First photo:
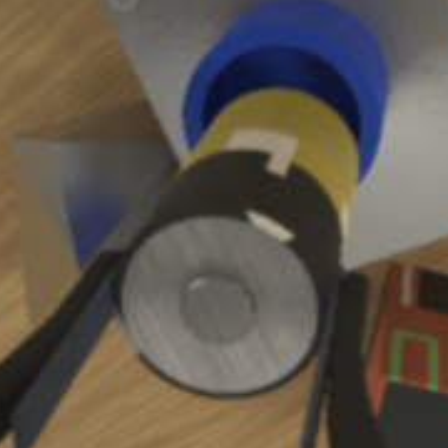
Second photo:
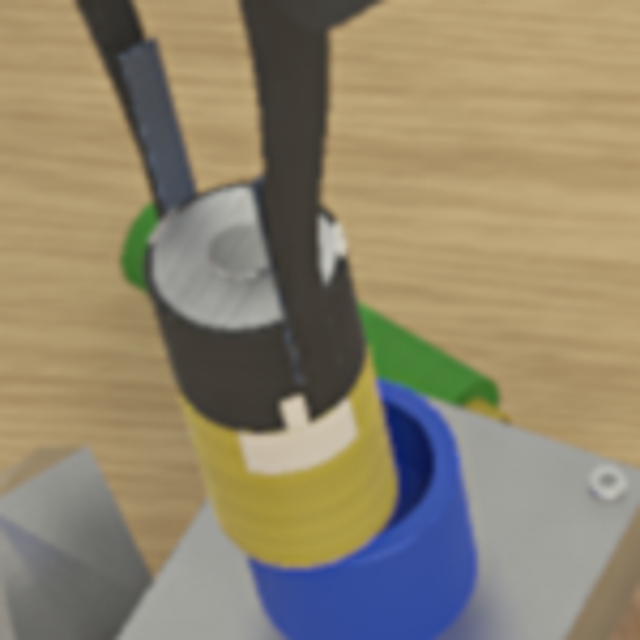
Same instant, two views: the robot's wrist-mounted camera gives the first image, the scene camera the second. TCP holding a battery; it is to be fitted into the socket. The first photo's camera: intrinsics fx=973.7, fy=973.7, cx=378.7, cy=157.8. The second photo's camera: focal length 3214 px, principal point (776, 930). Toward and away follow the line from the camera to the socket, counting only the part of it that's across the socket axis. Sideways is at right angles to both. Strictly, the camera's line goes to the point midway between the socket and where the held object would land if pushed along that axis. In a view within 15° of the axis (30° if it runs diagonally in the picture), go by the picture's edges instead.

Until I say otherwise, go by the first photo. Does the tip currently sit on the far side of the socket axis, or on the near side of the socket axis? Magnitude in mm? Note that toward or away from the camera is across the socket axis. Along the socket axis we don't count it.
far side, 6.3 mm

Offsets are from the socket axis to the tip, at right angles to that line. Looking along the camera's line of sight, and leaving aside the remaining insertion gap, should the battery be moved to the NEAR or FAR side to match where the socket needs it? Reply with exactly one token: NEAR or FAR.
NEAR
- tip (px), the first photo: (281, 162)
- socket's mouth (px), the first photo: (281, 123)
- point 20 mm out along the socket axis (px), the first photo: (261, 165)
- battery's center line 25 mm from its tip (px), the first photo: (255, 223)
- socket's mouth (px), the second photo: (343, 467)
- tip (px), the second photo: (305, 493)
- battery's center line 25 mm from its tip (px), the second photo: (276, 381)
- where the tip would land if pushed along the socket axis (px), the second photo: (305, 494)
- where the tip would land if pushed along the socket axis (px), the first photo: (281, 162)
